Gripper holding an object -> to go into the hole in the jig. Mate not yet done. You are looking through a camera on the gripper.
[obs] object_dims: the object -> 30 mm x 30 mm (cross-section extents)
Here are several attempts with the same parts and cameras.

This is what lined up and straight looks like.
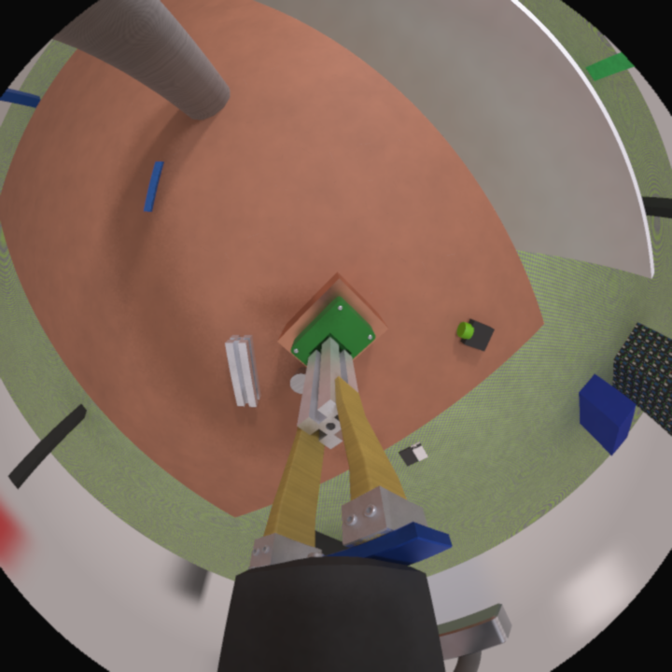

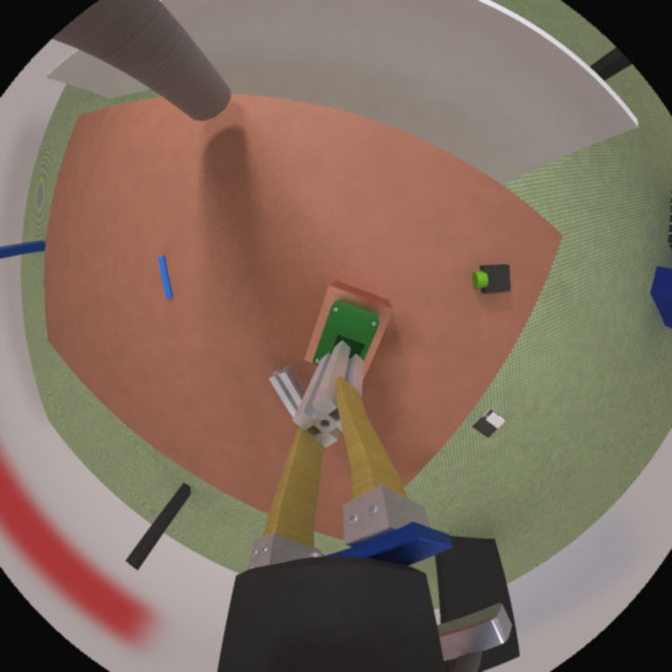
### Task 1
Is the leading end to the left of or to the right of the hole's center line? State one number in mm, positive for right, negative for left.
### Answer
-2.2
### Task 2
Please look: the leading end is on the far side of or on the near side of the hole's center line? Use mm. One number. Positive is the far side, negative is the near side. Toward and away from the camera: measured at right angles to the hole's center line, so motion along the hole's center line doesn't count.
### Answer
-1.3
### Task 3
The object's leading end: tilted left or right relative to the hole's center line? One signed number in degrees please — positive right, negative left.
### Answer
0.0

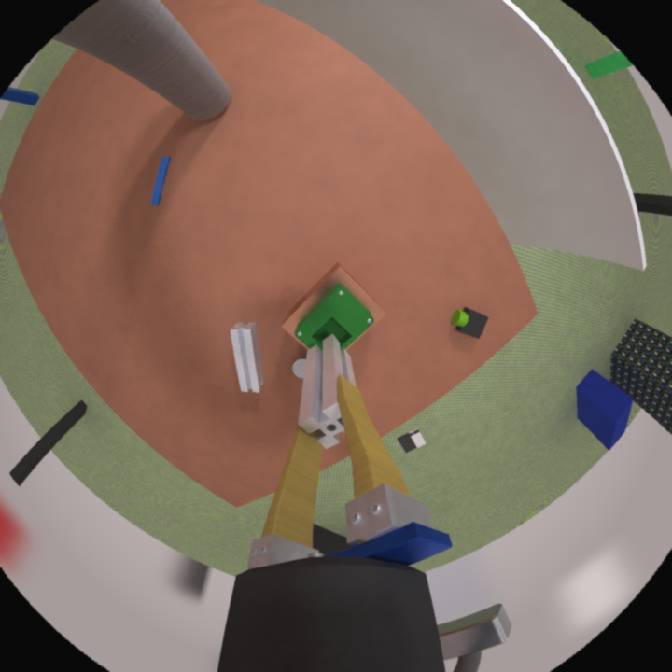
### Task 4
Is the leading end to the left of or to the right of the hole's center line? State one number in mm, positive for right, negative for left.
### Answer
-3.1
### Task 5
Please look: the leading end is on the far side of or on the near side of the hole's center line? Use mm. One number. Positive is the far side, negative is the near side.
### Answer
6.0
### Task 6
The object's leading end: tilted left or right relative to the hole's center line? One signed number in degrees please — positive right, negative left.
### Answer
-0.6

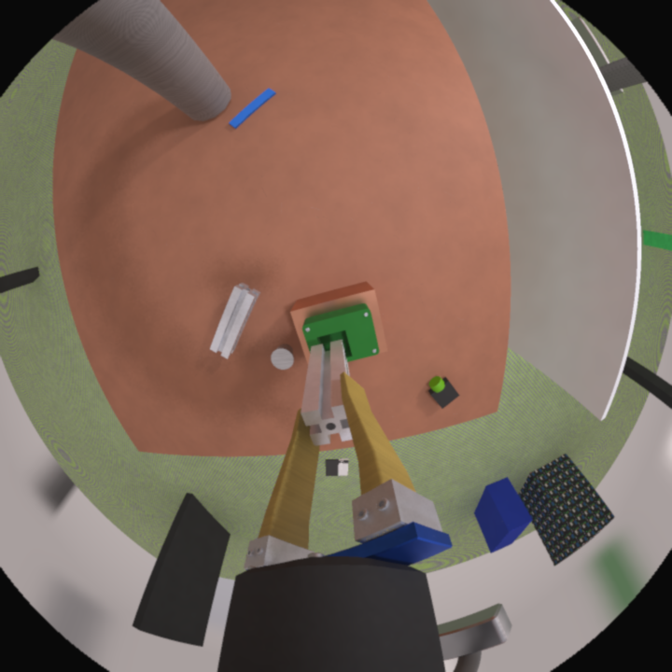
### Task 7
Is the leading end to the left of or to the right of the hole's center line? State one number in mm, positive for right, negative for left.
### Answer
-4.9
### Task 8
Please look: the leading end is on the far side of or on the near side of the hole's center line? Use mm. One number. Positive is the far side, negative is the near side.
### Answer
0.0
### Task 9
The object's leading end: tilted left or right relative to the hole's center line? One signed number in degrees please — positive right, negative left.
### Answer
-0.1

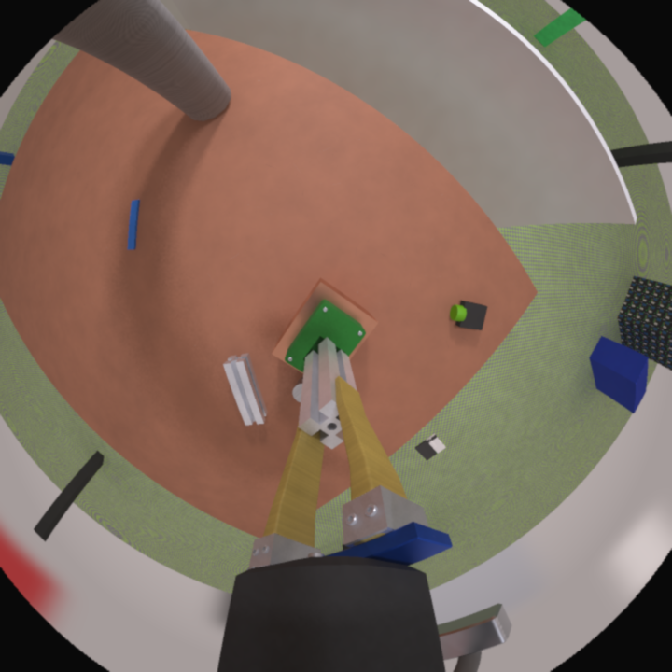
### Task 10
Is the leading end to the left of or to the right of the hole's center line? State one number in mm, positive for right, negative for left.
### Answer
3.0
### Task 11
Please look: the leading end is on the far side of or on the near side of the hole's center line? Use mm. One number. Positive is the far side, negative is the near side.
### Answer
-2.4

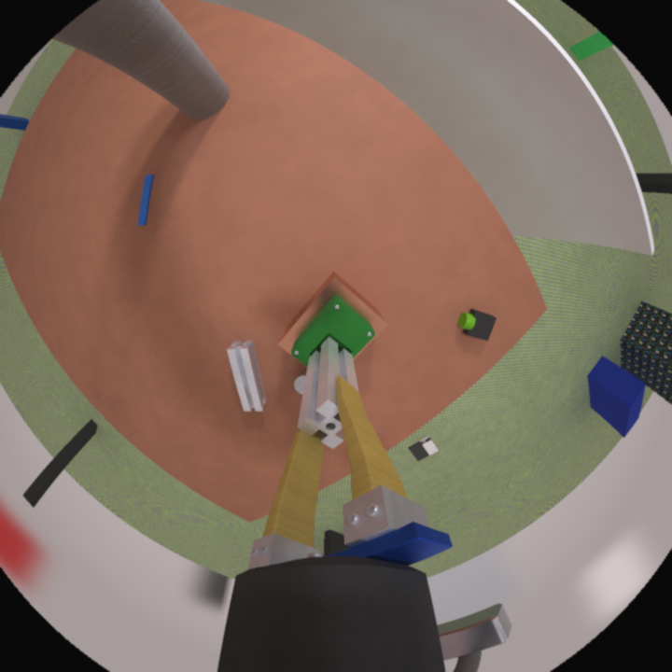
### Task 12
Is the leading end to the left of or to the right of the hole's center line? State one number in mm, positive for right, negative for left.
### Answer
-0.3
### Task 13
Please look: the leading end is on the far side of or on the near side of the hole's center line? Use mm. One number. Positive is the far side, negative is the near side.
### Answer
-0.1
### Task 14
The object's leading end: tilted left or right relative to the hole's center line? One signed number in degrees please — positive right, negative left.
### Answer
0.2

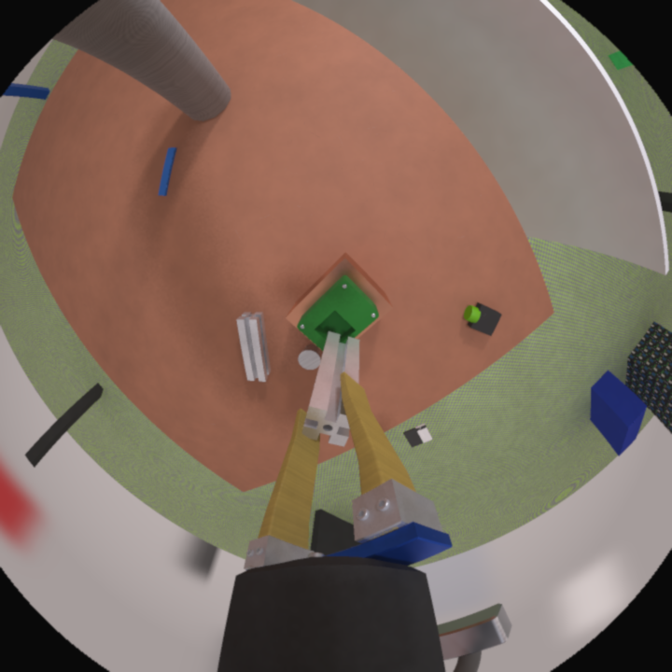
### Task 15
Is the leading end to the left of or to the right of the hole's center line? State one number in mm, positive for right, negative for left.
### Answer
7.1
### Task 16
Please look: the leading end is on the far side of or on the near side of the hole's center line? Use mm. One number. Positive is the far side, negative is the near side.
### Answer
6.9
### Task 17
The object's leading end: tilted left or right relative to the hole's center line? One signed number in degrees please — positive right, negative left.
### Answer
2.0

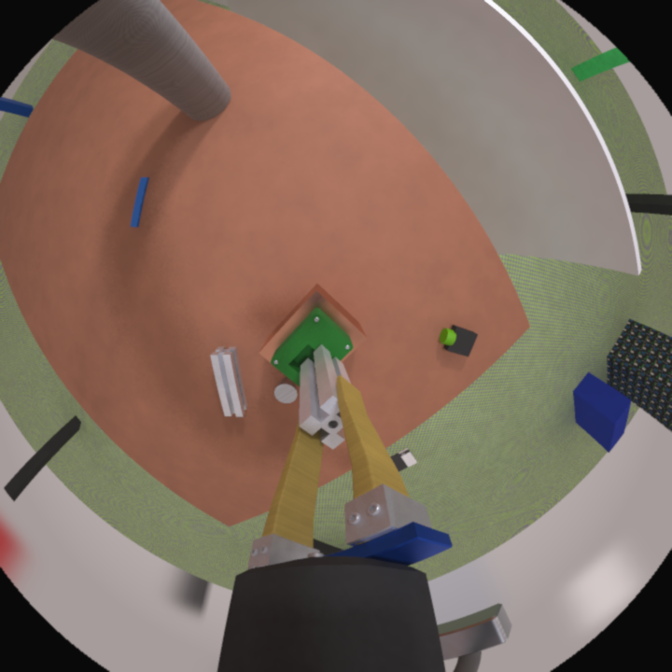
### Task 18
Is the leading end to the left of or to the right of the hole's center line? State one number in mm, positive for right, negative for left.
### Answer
12.8
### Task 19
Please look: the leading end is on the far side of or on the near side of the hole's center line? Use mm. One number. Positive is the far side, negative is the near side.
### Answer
-4.7
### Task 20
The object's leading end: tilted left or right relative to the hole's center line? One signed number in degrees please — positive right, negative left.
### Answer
-3.5
